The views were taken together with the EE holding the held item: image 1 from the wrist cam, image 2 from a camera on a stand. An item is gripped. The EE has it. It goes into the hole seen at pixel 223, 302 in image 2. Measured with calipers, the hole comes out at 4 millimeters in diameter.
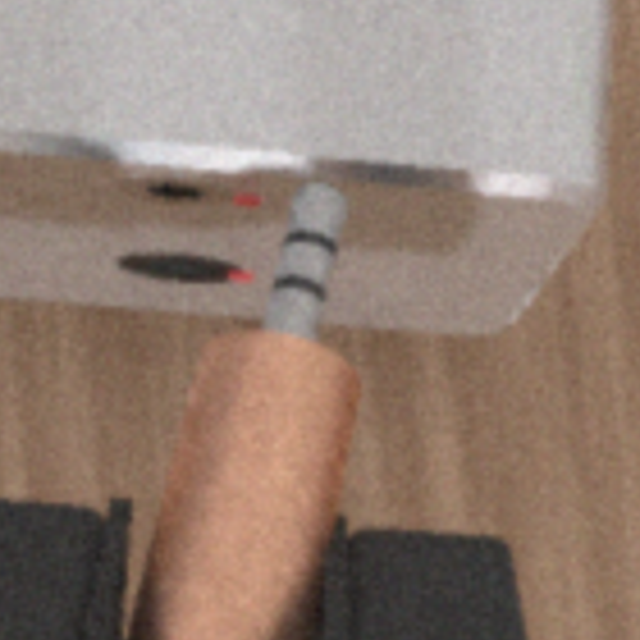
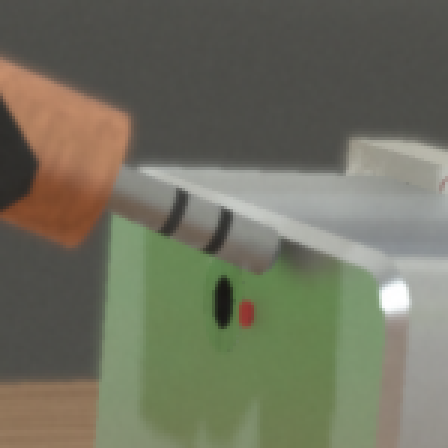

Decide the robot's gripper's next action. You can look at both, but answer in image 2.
Tilt the item's back end 21° toward the bottom of the picture and 5° to the near side, pivoting on its tip. Move the item 4 mm toward the bottom of the picture and 10 mm to the far side. Then push it straight in.
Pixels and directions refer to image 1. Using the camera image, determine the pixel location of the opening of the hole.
(176, 191)
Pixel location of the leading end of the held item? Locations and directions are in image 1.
(322, 193)
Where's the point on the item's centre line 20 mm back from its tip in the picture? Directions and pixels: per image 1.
(260, 460)
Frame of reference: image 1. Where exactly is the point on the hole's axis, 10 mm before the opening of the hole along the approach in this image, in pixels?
(162, 336)
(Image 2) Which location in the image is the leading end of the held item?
(273, 255)
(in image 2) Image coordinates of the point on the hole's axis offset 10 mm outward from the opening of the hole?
(97, 299)
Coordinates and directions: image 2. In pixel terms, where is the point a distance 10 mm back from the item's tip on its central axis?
(148, 201)
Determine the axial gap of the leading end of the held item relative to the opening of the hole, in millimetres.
1
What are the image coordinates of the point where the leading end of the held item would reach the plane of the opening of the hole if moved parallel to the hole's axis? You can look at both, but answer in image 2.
(281, 255)
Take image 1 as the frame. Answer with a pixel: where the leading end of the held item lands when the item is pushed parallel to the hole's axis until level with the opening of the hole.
(323, 184)
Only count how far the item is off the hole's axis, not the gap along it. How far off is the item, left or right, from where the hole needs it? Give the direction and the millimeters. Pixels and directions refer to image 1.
10 mm right
